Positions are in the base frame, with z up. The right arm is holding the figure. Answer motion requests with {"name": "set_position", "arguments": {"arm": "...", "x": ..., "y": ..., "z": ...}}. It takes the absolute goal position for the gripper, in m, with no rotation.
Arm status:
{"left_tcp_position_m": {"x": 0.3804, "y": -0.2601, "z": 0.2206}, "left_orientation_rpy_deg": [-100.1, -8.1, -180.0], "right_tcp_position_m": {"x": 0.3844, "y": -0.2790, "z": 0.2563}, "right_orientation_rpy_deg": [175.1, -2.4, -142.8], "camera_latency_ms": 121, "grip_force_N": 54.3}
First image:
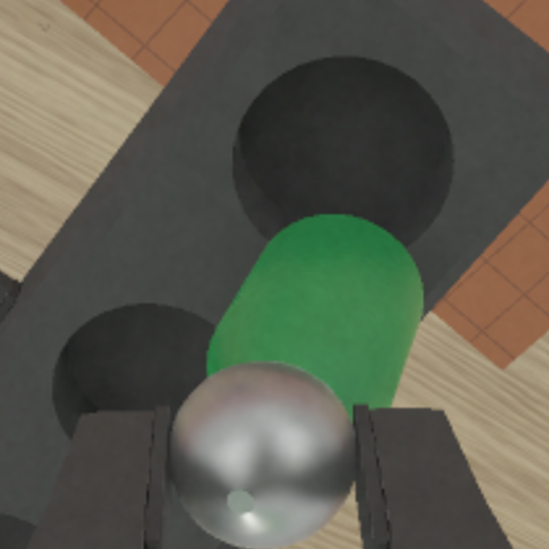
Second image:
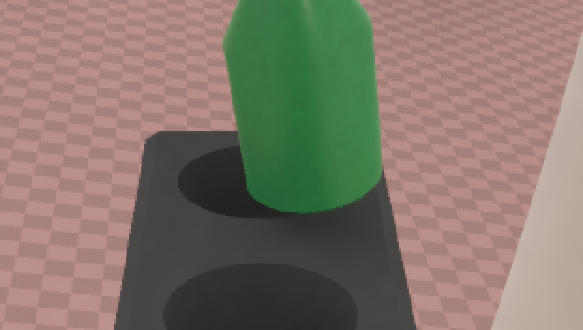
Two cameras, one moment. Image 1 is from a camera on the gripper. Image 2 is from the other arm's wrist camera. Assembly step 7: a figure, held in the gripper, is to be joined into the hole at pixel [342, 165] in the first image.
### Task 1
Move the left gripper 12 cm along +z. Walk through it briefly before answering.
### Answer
Now at {"x": 0.3804, "y": -0.2601, "z": 0.2206}
Move by {"x": 0.0000, "y": 0.0000, "z": 0.1200}
x: 0.3804 + 0.0000 = 0.3804
y: -0.2601 + 0.0000 = -0.2601
z: 0.2206 + 0.1200 = 0.3406
Answer: {"name": "set_position", "arguments": {"arm": "left", "x": 0.3804, "y": -0.2601, "z": 0.3406}}
